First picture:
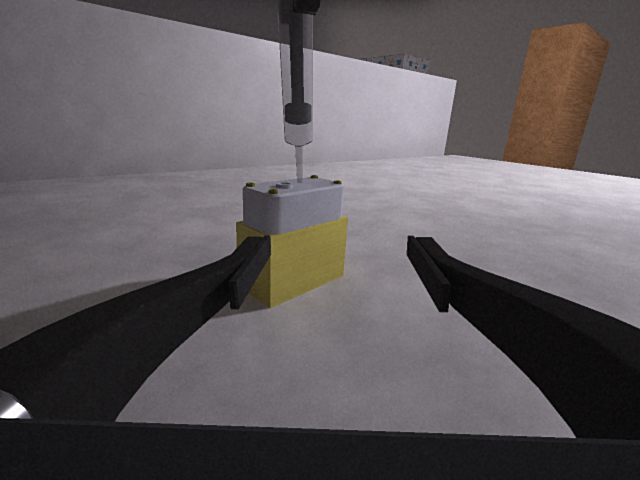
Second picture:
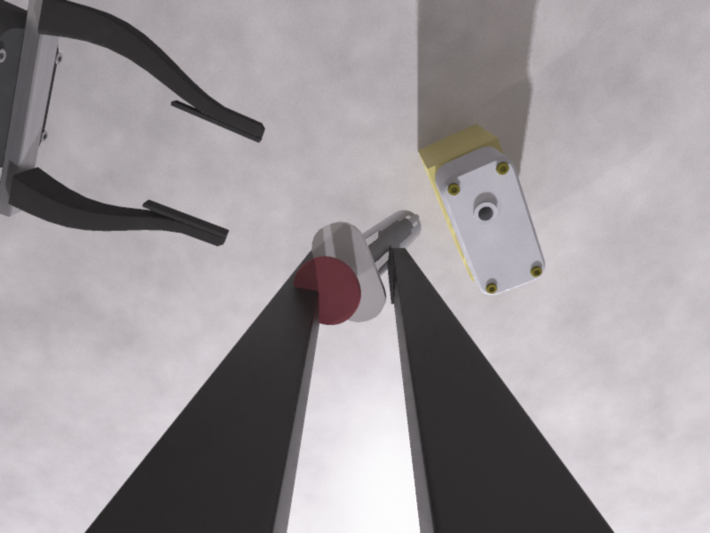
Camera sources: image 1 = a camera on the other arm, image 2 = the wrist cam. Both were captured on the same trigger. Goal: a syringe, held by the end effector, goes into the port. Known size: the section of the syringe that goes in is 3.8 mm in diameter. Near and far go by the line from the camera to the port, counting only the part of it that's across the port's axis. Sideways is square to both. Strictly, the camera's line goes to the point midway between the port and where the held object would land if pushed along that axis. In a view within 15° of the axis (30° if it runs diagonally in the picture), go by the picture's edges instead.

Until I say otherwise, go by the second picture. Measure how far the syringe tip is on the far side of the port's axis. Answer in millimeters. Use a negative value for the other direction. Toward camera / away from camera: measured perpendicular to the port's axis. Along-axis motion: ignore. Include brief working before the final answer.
The second picture: leading end at (416, 217), port at (485, 213)
The first picture: leading end at (299, 181), port at (284, 183)
Let g be the gap along the axis, d the offset away from the second picture's camera, and s the offset to the right in the second picture
s ≈ -26.8 mm
In the second picture it looks -15.9 mm out along the axis: 0.4 g + 0.9 d + 0.14 s = -15.9
In the first picture it looks 1.2 mm out along the axis: 0.98 g + 0.14 d + 0.13 s = 1.2
Solving: g = 7.2 mm, d = -16.7 mm
Answer: -16.7

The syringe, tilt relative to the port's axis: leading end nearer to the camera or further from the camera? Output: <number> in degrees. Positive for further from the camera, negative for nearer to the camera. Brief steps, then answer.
Leading end at (416, 217)
50 mm back along its center line: (385, 242)
If it were straight, that would be at (431, 268)
The difference has a component of 40.3 px nearer to the camera
At about 2.8 px/mm, that's 40.3 / 2.8 = 14.4 mm
Its tail end leans asin(14.4 / 50) = 17° that way, so its leading end points further from the camera
Answer: 17

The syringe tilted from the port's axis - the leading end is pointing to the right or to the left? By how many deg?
right, 11 degrees
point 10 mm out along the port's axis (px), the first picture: (284, 166)
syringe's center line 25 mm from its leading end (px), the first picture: (298, 134)
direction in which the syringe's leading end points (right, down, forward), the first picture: [-0.01, 0.77, 0.63]
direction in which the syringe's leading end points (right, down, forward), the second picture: [0.32, -0.26, 0.91]
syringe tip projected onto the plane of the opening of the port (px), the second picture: (414, 212)
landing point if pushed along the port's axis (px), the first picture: (299, 195)

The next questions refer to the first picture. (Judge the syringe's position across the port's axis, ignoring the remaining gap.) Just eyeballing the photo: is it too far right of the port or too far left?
It's too far right.

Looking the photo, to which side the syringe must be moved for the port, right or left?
Left
